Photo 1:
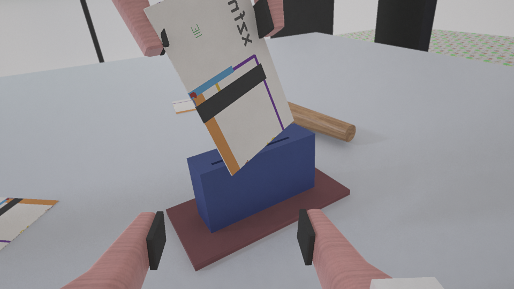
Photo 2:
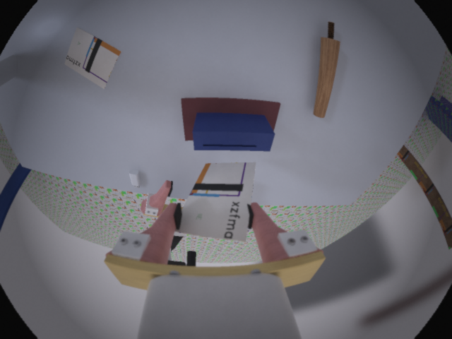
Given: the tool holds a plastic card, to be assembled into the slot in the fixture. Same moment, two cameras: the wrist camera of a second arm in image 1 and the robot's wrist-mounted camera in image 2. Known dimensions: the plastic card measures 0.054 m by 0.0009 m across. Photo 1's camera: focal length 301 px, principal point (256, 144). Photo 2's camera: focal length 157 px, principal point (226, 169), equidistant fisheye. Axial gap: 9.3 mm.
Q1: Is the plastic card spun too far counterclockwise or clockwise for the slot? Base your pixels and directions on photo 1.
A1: Counterclockwise
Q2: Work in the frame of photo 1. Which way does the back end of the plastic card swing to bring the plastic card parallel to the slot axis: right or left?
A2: Right
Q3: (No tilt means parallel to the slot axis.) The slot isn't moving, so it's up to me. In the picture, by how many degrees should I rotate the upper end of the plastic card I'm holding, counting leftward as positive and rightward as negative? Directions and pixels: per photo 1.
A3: -17°
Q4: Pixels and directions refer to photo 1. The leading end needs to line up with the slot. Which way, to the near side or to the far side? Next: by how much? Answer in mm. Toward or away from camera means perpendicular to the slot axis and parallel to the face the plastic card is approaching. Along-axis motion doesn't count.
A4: Far side, 13.7 mm
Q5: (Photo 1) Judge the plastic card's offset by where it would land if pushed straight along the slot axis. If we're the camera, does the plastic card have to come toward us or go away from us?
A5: away from us
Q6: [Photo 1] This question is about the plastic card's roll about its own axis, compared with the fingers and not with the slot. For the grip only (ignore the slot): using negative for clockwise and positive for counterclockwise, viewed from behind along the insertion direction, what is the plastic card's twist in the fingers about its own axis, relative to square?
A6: 13°
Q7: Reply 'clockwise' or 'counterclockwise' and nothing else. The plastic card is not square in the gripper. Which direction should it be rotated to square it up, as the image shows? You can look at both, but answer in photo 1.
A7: clockwise
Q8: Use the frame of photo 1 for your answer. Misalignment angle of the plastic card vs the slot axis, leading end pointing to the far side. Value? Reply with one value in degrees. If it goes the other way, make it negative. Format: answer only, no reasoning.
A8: 2
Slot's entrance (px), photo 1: (252, 150)
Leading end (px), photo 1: (265, 146)
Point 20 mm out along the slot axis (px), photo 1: (249, 120)
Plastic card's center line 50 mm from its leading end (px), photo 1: (229, 63)
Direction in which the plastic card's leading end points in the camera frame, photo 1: [0.36, 0.81, 0.47]
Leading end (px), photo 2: (229, 163)
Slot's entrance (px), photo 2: (230, 145)
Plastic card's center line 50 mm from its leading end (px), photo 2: (218, 198)
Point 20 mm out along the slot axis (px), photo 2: (231, 158)
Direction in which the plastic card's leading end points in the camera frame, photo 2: [0.21, -0.60, 0.77]
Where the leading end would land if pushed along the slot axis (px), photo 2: (229, 157)
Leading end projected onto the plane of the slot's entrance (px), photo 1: (266, 160)
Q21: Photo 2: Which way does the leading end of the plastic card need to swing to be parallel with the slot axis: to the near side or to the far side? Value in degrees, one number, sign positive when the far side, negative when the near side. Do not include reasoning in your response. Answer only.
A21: -9
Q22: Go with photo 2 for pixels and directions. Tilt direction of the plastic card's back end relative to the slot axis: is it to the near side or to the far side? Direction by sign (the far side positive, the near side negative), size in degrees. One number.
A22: -9
